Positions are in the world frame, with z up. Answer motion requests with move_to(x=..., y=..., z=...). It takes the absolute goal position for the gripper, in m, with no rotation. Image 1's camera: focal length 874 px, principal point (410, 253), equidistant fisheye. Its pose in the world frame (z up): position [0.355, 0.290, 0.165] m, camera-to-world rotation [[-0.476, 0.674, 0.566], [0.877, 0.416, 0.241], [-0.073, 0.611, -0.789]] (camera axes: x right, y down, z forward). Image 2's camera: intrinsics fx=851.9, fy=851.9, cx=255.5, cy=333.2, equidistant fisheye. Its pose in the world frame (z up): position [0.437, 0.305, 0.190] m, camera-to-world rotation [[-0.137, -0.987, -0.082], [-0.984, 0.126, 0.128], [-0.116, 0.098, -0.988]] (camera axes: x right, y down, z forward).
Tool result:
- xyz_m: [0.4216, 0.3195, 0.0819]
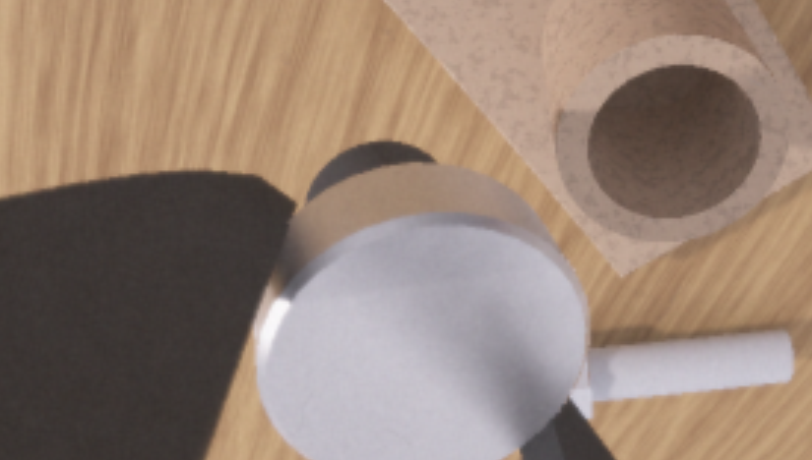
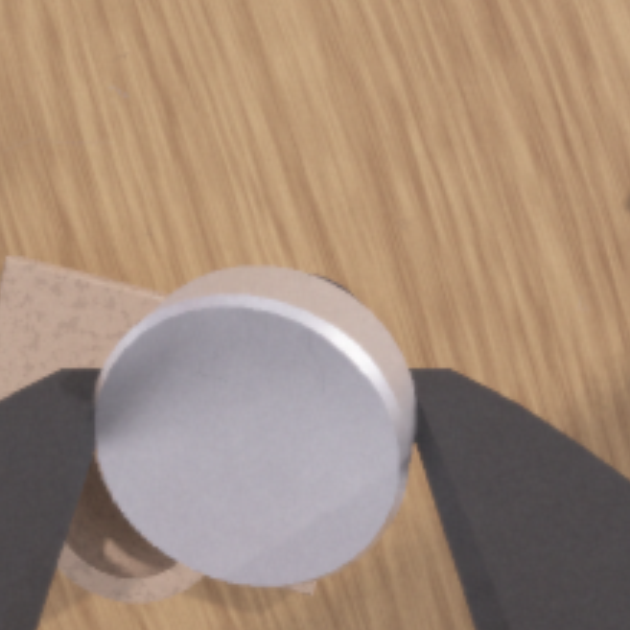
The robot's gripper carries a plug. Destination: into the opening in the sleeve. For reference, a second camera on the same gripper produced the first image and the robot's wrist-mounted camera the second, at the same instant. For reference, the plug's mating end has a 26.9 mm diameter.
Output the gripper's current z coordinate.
0.0819

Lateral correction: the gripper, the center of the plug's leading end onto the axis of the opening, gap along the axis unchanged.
move_to(x=0.3951, y=0.3558, z=0.0819)
